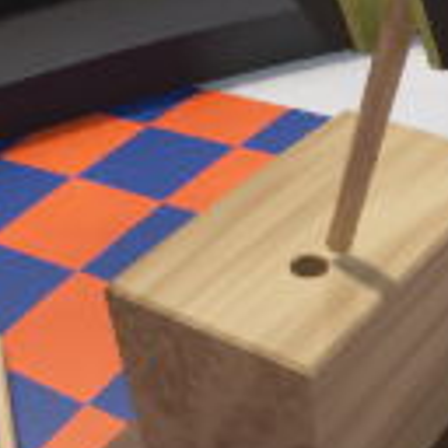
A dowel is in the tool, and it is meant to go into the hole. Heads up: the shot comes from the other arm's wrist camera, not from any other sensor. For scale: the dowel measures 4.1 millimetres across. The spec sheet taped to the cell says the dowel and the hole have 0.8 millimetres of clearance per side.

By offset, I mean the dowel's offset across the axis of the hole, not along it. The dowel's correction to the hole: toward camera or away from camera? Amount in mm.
Toward camera, 2 mm.
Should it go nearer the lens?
Yes
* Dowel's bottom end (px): [338, 243]
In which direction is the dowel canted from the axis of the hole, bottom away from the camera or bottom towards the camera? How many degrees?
Away, 11°
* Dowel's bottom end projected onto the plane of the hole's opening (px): [338, 256]
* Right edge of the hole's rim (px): [328, 264]
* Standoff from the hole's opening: 2 mm
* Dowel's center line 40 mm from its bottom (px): [402, 14]
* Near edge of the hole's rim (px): [309, 277]
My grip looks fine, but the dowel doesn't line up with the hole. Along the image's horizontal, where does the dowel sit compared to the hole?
To the right of it.
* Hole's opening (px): [309, 265]
